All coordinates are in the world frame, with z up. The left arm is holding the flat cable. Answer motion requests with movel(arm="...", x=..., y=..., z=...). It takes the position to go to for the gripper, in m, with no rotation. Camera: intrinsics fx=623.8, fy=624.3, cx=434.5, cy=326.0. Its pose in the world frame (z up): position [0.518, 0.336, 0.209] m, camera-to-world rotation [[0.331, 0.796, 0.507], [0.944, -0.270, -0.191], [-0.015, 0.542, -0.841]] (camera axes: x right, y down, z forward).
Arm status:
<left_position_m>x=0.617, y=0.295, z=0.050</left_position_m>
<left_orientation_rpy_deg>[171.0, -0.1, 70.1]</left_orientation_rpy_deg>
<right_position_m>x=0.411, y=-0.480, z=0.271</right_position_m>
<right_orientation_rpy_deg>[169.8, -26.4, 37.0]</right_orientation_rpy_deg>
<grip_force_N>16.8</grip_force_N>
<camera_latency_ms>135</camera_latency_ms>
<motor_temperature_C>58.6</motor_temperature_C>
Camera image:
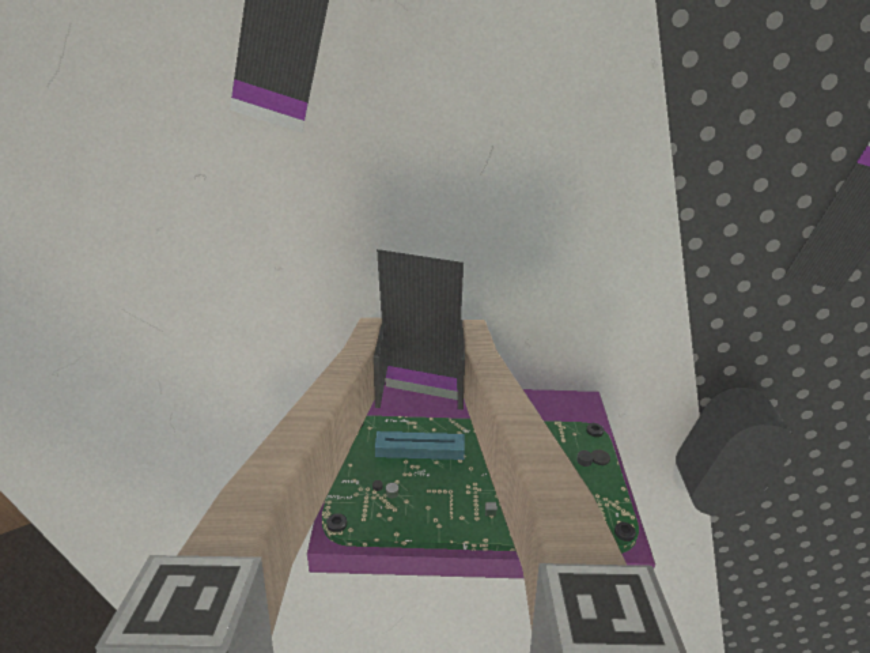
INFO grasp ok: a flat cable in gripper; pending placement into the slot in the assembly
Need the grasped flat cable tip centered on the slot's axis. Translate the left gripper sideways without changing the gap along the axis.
movel(arm="left", x=0.617, y=0.295, z=0.043)
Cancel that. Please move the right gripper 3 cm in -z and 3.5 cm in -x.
movel(arm="right", x=0.376, y=-0.480, z=0.241)
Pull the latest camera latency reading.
135 ms
